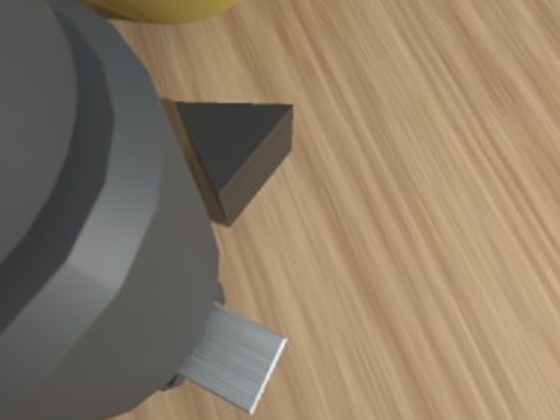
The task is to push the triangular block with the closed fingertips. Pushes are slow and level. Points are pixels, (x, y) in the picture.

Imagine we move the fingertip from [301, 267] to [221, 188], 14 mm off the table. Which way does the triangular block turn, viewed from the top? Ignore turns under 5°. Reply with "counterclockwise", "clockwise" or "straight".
clockwise
